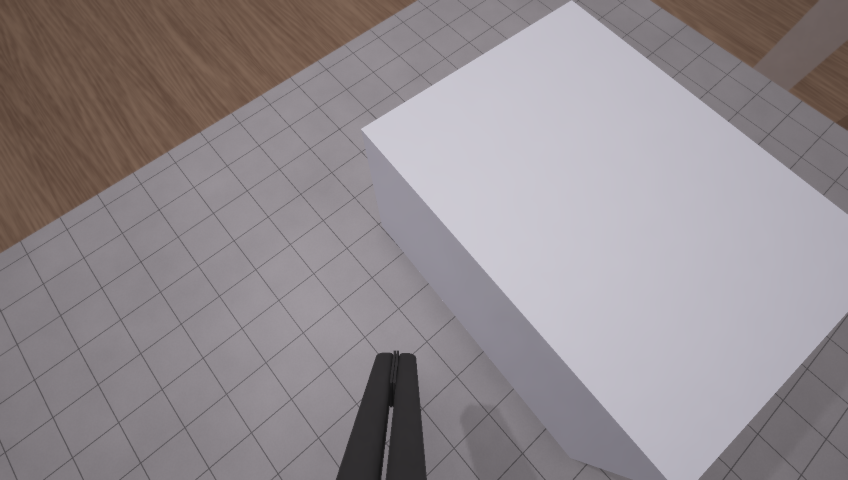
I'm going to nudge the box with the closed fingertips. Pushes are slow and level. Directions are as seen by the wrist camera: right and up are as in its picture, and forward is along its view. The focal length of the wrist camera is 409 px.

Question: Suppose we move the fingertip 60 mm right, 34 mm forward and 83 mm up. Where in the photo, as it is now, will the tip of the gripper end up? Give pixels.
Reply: [530, 162]

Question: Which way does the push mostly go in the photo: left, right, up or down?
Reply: up

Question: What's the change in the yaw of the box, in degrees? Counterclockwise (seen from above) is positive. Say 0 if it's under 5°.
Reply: -29
